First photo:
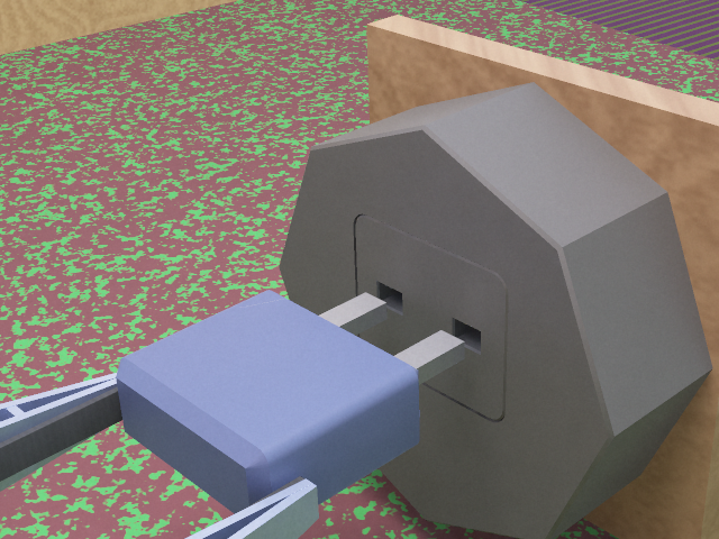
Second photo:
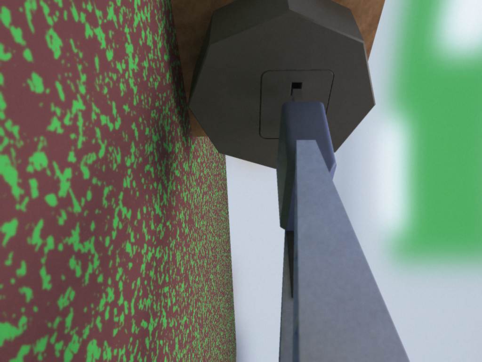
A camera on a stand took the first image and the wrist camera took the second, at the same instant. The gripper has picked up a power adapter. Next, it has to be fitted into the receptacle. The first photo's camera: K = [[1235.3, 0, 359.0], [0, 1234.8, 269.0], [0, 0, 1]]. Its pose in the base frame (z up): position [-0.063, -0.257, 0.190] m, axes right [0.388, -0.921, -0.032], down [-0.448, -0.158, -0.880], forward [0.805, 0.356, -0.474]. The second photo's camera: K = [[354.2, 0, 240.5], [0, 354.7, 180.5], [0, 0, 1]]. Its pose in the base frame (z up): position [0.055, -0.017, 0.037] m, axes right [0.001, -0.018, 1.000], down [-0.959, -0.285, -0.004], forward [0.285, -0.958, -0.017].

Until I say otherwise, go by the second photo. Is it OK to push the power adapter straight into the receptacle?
Yes. It's lined up and straight, so guide it straight in.
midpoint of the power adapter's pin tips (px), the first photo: (415, 323)
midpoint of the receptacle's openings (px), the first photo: (426, 316)
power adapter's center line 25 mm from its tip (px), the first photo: (323, 372)
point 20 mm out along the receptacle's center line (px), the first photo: (355, 353)
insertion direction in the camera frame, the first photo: [0.73, -0.34, 0.59]
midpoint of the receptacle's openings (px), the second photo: (293, 107)
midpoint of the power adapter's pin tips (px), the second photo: (294, 112)
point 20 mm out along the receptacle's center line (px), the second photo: (297, 133)
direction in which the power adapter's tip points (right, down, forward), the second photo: [0.02, -0.76, 0.65]
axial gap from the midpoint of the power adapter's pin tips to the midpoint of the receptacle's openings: 3.5 mm
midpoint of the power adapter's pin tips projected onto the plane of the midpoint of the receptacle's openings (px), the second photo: (293, 107)
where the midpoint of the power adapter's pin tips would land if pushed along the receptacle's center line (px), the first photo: (427, 317)
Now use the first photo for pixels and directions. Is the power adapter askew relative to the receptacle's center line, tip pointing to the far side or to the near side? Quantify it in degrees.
0 deg
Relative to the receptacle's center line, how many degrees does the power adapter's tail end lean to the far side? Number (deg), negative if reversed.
0
